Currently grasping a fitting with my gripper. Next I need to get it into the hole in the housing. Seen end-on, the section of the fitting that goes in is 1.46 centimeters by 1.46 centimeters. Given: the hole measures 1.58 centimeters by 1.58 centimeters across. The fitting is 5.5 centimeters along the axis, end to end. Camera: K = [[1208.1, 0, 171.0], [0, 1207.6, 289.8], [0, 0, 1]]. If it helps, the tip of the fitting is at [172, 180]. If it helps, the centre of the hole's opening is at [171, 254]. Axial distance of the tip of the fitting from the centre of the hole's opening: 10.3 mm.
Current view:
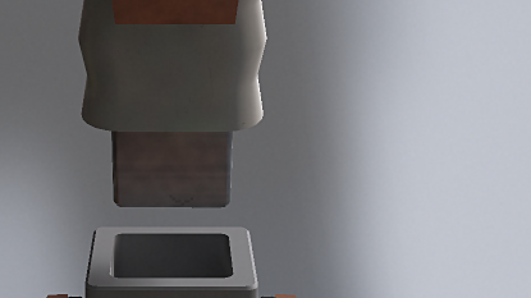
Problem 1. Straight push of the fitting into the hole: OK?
No. Swing the fitting's rear end 10° away from the camera, pivoting on its tip. Then guide it straight in.

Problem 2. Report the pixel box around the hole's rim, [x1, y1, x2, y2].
[109, 233, 233, 278]

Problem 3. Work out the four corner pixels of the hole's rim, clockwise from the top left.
[114, 233], [228, 233], [233, 278], [109, 278]

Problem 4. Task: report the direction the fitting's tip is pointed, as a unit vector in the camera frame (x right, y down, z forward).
[0.00, 0.83, 0.56]

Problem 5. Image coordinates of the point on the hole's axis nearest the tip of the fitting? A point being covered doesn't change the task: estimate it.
[171, 180]

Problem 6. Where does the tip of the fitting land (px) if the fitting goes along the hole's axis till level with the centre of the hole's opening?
[172, 254]
